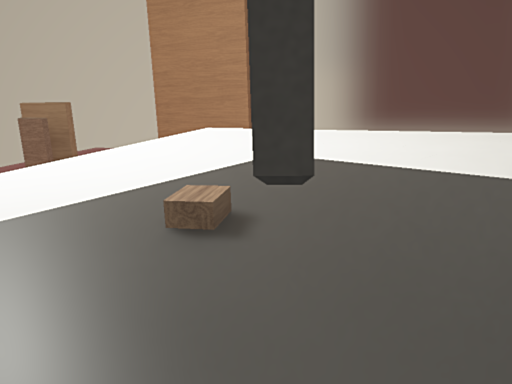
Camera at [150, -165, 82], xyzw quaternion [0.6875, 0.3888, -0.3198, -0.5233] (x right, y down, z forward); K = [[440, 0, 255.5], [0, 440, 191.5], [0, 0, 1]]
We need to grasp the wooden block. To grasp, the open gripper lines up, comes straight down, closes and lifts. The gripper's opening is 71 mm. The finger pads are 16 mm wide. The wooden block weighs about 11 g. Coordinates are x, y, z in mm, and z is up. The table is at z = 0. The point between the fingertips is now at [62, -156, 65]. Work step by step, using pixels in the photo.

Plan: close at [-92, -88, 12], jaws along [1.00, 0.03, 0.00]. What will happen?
Open fingertips: [151, 193] and [195, 220]
Their height above the table: 12 mm
Way in: clear.
The fingers overlap it by 5 mm from their tips.
They meet a corner or a slope.
That's too steep for friction to hold.
Answer: It slips out as the fingers close.
